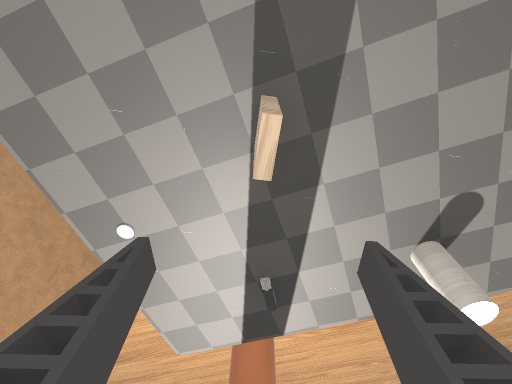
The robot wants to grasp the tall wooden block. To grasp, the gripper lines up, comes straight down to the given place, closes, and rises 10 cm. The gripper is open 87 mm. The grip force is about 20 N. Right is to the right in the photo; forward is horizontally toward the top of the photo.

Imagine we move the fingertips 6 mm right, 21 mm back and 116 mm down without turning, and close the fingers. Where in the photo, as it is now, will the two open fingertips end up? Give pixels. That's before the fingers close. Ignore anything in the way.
[214, 179] and [317, 181]

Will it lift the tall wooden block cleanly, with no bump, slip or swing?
No.

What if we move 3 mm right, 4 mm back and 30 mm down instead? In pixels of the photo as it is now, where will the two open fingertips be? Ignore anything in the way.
[180, 220] and [347, 223]

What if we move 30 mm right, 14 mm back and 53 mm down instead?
[235, 213] and [376, 215]
